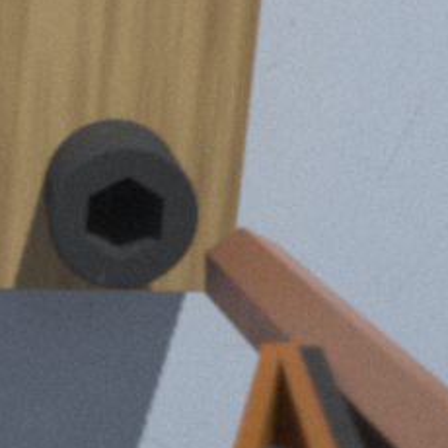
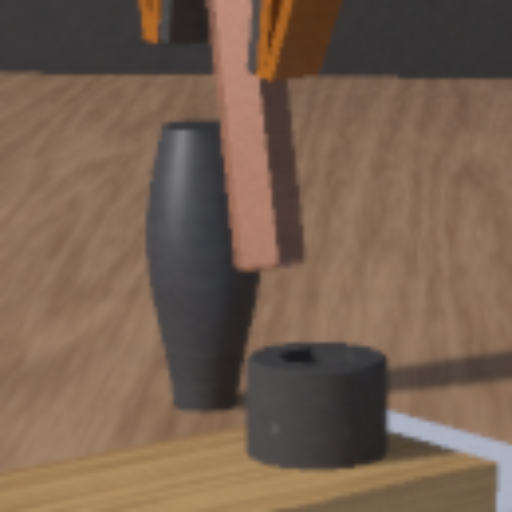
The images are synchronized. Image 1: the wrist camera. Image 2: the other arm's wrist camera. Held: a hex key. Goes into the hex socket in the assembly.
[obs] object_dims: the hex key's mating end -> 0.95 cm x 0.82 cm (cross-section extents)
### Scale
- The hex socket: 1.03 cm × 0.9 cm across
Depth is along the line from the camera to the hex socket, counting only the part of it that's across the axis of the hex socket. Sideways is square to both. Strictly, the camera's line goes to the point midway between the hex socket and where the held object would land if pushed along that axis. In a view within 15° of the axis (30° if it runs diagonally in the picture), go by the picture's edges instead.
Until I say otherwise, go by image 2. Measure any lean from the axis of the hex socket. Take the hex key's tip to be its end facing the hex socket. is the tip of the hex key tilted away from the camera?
no
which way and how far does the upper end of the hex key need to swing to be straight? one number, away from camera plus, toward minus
-7.2°
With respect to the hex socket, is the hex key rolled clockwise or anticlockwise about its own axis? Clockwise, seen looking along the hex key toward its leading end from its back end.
Anticlockwise
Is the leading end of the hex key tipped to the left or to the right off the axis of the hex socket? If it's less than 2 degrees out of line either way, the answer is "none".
Right
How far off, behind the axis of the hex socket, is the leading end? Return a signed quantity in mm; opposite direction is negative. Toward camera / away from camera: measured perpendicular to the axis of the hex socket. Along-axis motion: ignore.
9.7
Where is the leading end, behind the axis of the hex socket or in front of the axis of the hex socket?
Behind
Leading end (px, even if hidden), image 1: (238, 265)
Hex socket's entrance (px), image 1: (124, 218)
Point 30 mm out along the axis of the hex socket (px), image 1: (170, 341)
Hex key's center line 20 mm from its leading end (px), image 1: (328, 353)
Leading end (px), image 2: (271, 267)
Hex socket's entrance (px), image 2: (317, 356)
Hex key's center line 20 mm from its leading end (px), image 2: (254, 110)
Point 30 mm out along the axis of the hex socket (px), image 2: (317, 116)
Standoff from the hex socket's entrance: 9.4 mm
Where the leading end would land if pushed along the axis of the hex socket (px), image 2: (271, 339)
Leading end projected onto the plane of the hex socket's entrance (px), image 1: (218, 234)
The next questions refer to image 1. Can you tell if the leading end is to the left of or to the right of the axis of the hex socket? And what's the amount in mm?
9.0 mm right
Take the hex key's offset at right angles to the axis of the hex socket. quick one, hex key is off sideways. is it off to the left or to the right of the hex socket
to the right
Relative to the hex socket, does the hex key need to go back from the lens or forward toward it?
Forward toward the lens, 7.0 mm.
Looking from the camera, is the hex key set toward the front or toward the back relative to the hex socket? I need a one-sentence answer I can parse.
It is set toward the back.
